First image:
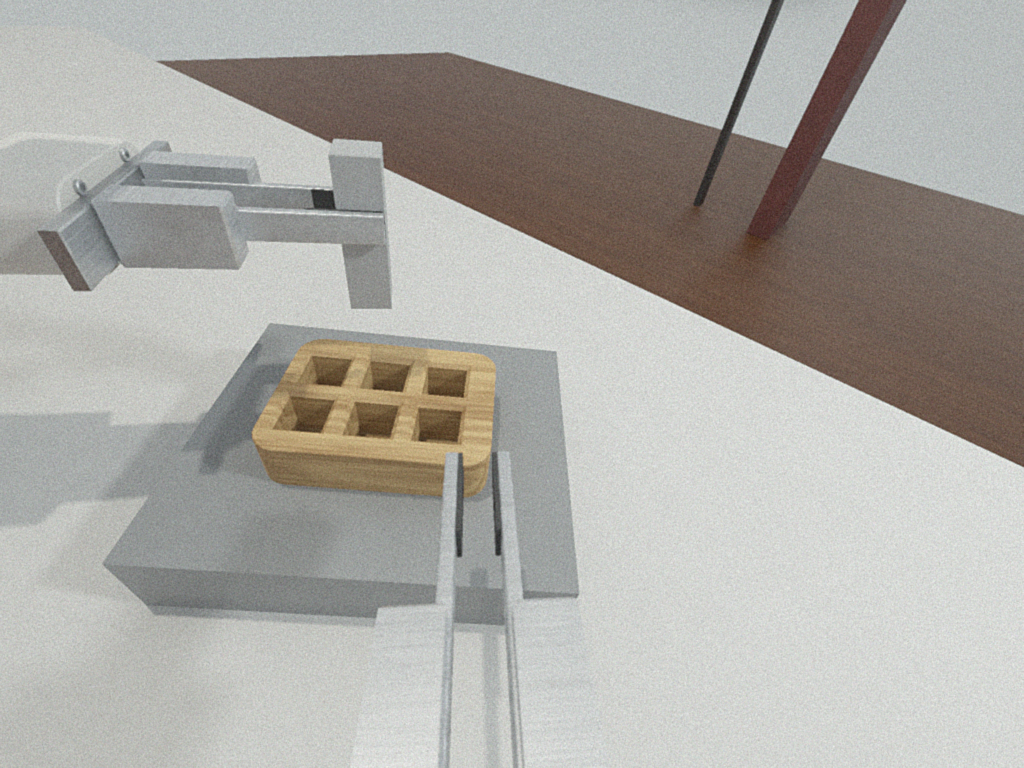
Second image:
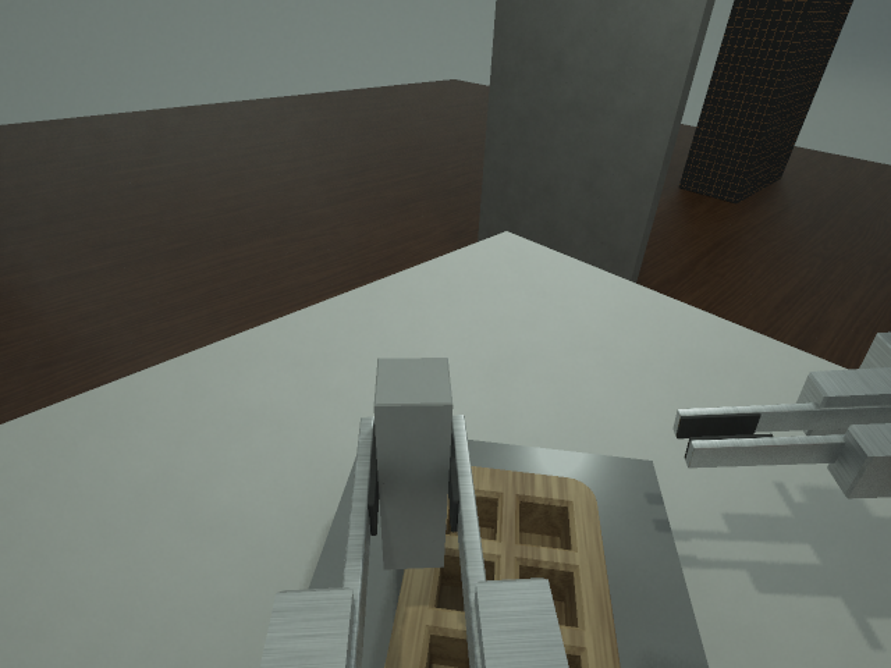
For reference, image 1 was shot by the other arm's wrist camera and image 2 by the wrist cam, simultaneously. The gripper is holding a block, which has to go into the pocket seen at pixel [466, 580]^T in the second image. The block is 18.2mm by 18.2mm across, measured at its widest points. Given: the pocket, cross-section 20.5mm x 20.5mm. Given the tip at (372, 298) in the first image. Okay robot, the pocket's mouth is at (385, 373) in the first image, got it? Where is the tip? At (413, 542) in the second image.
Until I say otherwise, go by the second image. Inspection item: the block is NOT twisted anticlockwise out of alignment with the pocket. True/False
False
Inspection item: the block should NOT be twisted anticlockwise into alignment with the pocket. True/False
True
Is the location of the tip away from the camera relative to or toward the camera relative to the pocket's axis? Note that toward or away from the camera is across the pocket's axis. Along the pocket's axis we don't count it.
Toward
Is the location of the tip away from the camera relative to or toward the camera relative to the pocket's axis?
Toward
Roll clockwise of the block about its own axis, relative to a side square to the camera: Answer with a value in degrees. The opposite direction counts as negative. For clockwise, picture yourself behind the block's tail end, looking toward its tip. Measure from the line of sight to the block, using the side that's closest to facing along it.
0
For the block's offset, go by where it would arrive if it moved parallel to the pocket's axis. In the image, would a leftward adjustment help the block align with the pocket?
No
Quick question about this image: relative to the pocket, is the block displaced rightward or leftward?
It's displaced leftward.
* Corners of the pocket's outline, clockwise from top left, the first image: (369, 358), (410, 362), (402, 389), (359, 385)
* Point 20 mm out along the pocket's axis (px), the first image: (382, 341)
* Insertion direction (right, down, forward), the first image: [-0.11, 0.73, 0.68]
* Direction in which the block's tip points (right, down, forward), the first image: [-0.11, 0.73, 0.68]
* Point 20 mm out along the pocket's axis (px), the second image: (469, 548)
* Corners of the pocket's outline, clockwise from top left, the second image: (442, 551), (495, 558), (492, 612), (434, 604)
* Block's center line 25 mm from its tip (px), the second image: (413, 491)
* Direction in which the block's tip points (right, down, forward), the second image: [-0.04, 0.82, 0.57]
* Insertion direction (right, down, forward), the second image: [-0.04, 0.82, 0.57]
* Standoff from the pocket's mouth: 31.1 mm
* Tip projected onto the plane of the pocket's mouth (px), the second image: (413, 594)
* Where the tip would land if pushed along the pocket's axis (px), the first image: (378, 349)
